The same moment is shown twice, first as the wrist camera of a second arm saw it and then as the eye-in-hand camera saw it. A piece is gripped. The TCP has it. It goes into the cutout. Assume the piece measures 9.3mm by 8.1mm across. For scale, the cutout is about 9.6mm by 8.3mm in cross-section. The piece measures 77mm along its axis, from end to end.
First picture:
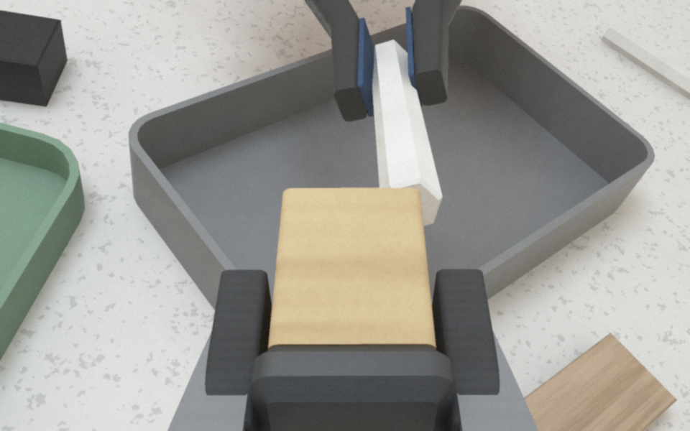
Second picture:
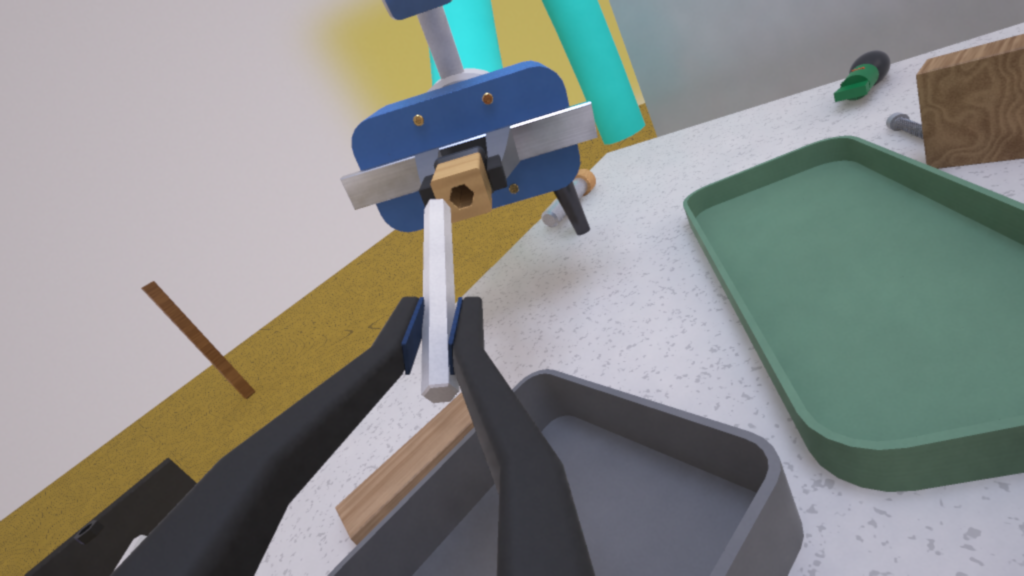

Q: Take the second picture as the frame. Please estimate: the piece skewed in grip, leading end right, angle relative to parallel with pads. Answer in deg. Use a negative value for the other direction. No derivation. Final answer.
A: -7
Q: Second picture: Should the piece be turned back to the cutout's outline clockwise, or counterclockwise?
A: counterclockwise
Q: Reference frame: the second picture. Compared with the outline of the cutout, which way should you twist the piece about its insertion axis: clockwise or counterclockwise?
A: Twist it counterclockwise.
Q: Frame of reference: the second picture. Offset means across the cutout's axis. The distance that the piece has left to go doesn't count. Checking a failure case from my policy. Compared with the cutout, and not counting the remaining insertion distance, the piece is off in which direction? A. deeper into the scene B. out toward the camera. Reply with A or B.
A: A
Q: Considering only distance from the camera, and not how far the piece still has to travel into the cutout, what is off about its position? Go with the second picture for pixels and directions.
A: It is too far from the camera
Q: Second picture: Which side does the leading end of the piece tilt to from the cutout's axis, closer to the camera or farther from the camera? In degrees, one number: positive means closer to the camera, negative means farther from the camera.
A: 15
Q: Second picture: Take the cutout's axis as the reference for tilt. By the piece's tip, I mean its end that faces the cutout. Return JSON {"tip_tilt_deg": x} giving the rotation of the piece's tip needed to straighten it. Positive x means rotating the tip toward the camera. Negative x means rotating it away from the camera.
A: {"tip_tilt_deg": -15}
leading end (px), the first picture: [411, 206]
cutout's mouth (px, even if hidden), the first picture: [351, 231]
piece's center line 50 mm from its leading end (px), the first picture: [394, 94]
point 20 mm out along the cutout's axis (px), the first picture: [351, 140]
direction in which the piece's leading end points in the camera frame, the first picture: [-0.01, 0.49, -0.87]
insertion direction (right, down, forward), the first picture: [0.00, 0.72, -0.69]
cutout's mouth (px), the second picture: [461, 196]
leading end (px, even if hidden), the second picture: [437, 207]
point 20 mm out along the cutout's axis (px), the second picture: [458, 215]
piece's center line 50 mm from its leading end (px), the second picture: [439, 311]
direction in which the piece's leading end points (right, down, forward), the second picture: [-0.12, -0.71, 0.69]
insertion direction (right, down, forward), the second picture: [-0.05, -0.48, 0.88]
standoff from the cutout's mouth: 4.9 mm
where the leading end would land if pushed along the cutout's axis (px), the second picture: [438, 203]
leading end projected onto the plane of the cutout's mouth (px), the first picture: [414, 230]
